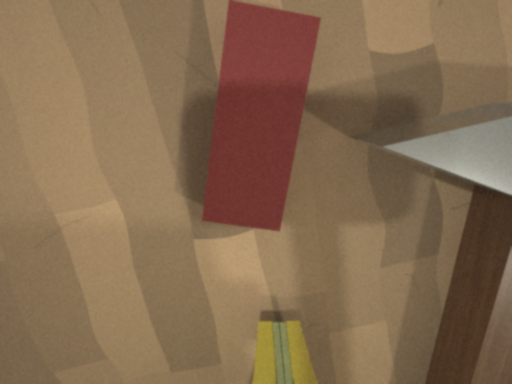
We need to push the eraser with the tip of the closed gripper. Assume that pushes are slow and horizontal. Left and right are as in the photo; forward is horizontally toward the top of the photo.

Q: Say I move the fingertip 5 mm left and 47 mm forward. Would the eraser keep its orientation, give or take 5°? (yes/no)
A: yes
